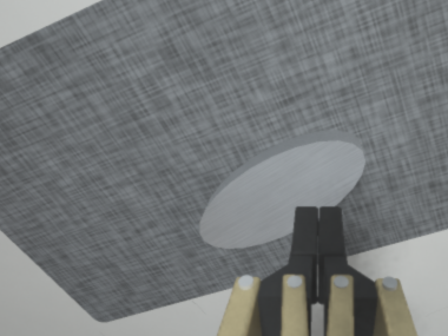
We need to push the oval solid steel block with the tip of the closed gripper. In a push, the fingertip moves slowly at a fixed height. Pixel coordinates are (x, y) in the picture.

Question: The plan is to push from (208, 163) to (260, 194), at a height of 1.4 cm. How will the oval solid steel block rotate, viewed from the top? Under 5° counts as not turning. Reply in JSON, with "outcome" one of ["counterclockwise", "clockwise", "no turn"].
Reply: {"outcome": "counterclockwise"}

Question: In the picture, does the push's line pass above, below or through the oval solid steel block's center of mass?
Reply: Below it
